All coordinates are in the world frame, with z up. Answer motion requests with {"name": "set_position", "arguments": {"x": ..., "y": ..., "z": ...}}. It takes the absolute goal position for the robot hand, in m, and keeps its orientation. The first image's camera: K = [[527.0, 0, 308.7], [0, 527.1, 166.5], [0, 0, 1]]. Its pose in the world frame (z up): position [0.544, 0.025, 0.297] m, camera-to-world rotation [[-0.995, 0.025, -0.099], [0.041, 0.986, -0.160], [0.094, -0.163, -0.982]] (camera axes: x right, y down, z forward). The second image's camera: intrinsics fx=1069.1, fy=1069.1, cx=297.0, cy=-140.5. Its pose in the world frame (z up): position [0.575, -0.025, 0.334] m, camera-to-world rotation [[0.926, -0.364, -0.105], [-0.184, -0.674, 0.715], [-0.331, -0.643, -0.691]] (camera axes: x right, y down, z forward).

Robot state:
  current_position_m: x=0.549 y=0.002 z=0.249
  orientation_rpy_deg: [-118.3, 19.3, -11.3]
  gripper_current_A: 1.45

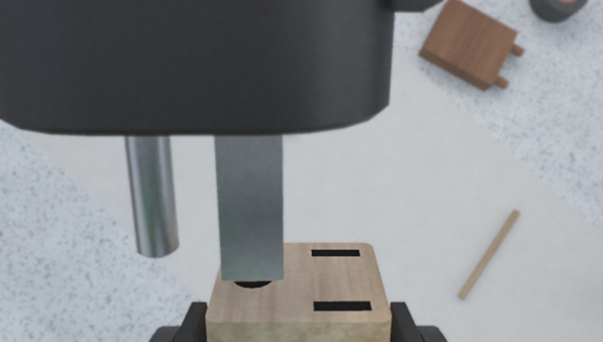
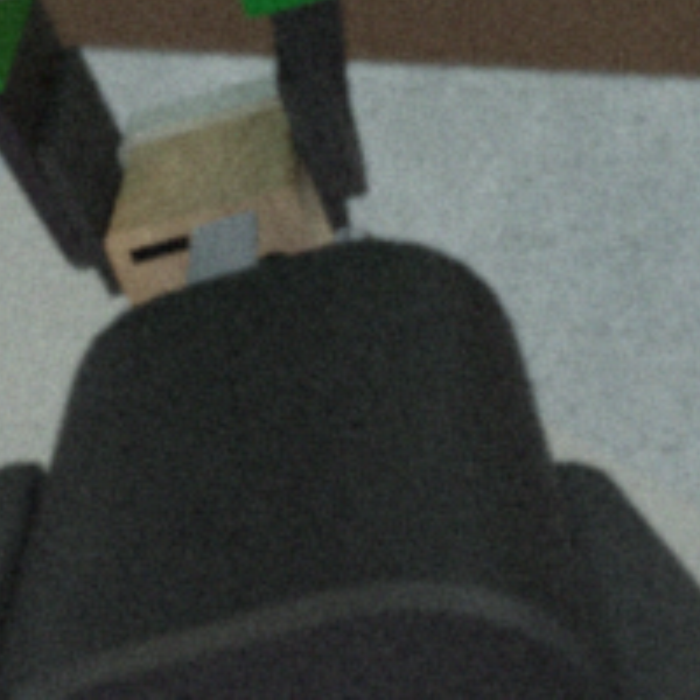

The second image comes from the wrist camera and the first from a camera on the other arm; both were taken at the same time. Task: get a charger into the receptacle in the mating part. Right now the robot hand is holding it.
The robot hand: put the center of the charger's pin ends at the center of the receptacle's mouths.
{"name": "set_position", "arguments": {"x": 0.539, "y": 0.006, "z": 0.241}}
